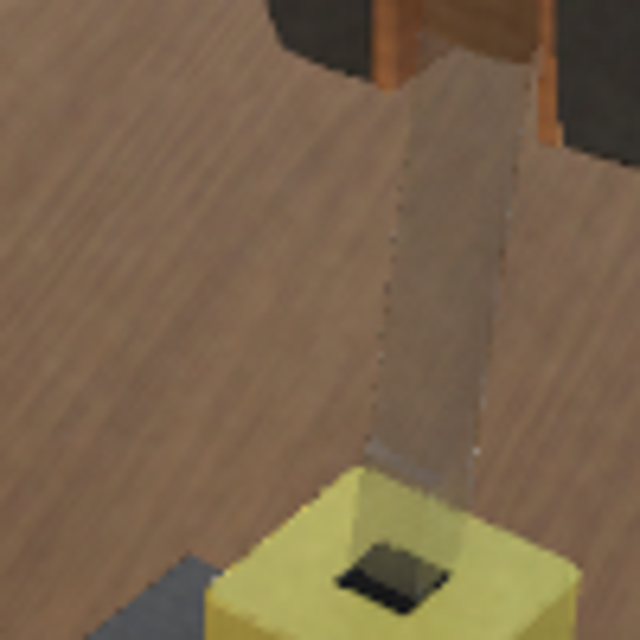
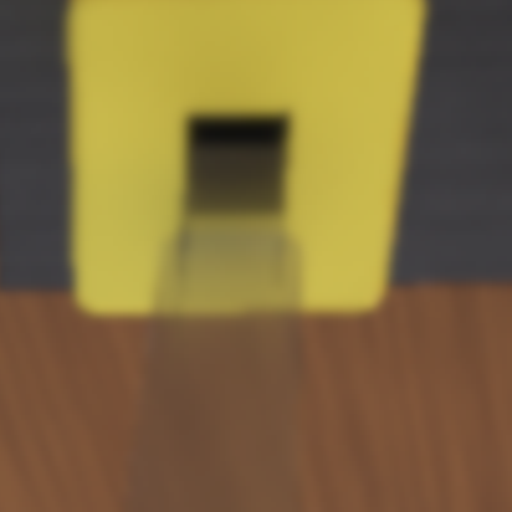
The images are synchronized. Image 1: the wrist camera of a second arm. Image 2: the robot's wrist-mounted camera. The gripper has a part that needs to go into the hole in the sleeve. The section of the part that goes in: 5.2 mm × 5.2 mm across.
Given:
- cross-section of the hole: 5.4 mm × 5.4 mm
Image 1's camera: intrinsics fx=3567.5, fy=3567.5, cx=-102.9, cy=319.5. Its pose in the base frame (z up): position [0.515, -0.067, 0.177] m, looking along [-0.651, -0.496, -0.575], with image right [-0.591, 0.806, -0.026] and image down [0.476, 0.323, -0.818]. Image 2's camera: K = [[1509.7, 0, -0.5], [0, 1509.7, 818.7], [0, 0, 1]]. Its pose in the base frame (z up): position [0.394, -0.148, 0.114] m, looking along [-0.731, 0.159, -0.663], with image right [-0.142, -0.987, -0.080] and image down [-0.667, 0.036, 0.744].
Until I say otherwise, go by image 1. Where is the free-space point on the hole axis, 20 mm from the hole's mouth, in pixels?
[410, 323]

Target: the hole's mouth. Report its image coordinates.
[393, 578]

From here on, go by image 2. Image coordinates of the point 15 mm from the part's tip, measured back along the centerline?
[224, 335]

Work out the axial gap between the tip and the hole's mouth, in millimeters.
0.3

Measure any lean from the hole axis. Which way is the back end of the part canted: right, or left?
It's canted left.

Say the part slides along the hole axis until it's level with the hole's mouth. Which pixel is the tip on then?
[236, 188]

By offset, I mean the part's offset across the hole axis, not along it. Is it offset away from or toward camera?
Away

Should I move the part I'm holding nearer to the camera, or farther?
I should move it nearer.

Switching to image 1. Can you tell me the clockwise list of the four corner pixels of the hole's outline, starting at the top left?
[333, 582], [382, 541], [452, 574], [404, 616]

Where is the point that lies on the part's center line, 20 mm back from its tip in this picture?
[438, 316]

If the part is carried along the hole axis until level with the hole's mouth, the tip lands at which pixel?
[403, 567]

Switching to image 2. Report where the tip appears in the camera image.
[236, 191]

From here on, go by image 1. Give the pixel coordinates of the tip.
[404, 563]

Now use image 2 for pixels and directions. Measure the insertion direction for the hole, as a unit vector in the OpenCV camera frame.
[0.08, -0.74, 0.66]

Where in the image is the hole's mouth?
[235, 165]

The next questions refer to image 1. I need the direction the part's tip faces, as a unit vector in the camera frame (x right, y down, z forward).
[-0.02, 0.79, 0.61]

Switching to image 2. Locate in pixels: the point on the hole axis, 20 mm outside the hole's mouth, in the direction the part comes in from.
[246, 363]

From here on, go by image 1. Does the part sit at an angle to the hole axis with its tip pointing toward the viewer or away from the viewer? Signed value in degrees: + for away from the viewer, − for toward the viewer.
1.9

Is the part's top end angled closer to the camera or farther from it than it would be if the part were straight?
It's angled closer to the camera.
